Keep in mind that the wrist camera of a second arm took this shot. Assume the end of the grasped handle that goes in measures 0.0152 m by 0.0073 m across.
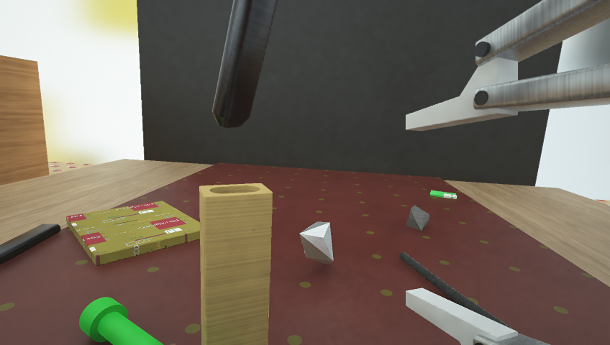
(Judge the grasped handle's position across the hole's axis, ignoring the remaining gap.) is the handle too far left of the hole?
yes

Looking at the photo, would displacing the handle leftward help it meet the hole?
No

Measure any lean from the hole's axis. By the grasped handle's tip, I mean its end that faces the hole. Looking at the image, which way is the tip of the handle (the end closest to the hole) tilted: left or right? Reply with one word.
left

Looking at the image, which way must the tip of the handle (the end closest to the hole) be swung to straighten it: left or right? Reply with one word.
right

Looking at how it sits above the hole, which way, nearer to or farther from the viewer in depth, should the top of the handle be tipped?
Away from the viewer

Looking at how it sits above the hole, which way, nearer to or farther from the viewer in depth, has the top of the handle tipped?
Toward the viewer

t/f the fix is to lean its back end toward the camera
false
